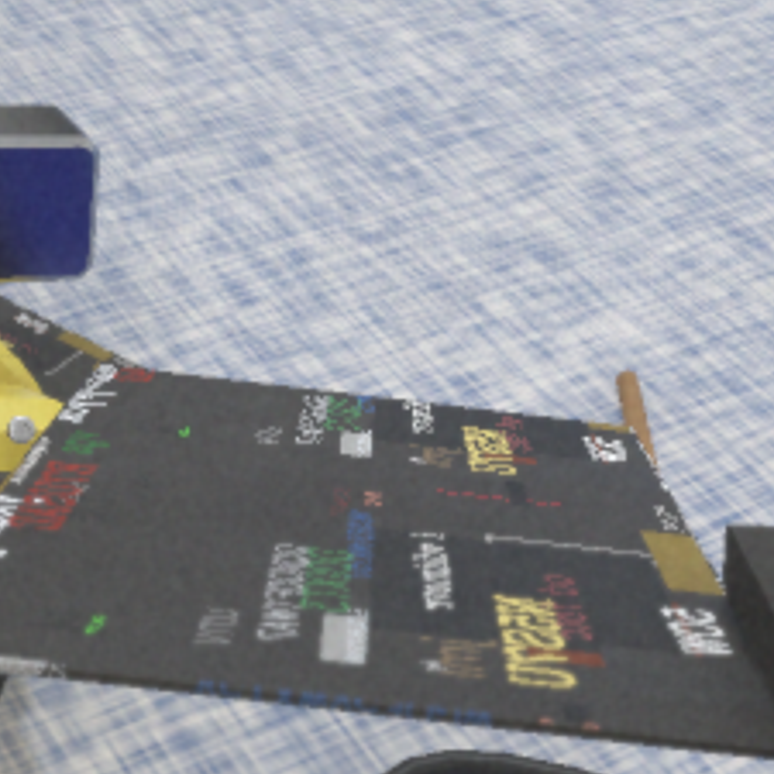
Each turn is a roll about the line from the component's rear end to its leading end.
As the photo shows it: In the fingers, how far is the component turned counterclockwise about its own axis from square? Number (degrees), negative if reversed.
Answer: -7

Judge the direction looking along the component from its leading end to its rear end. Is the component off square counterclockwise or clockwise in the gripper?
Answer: counterclockwise

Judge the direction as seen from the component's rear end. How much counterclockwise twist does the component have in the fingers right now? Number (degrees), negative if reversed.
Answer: -7
